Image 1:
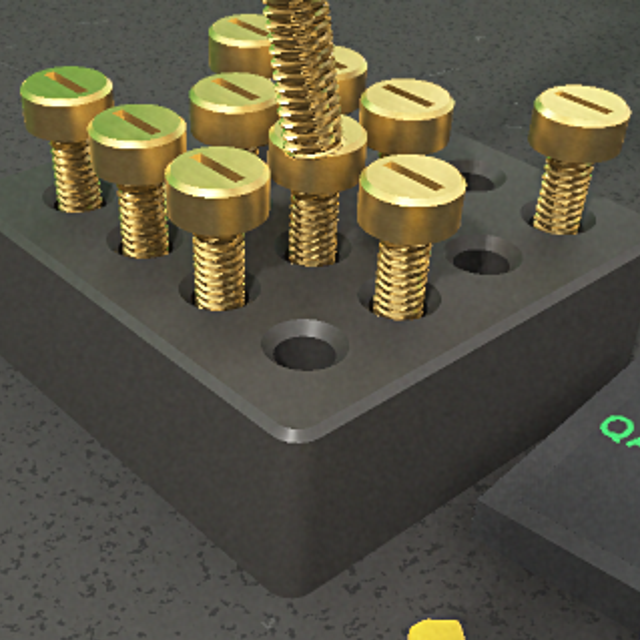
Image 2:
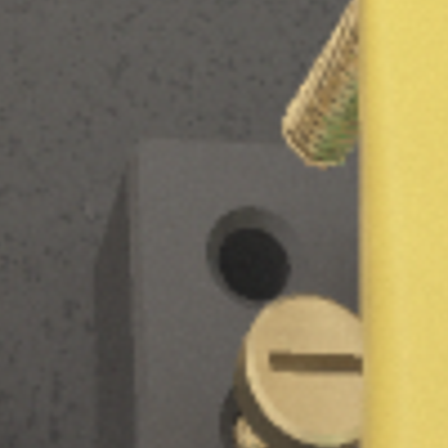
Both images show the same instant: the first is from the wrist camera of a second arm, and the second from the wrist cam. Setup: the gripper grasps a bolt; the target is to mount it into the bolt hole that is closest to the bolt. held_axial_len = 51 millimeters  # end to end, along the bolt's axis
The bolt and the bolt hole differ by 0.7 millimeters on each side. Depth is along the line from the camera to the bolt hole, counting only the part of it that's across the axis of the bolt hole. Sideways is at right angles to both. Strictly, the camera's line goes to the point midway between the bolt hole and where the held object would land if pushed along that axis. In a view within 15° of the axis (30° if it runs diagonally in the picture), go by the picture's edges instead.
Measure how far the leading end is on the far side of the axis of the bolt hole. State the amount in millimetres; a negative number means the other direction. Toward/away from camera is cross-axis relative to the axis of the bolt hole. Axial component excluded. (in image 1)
-0.2
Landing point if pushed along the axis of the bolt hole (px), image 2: (256, 256)
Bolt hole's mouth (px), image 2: (257, 257)
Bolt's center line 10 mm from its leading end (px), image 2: (348, 82)
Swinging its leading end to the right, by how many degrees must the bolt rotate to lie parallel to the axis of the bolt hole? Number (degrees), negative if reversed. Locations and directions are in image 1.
-10
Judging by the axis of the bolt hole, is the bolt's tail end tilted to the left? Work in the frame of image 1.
Yes
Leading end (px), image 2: (314, 136)
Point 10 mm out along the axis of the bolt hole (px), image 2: (275, 221)
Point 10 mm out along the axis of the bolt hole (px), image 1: (307, 285)
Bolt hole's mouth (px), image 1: (305, 344)
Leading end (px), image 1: (314, 148)
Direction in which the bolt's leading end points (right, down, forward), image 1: [0.16, 0.75, 0.65]
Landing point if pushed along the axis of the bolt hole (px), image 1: (305, 345)
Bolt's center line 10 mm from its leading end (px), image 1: (304, 69)
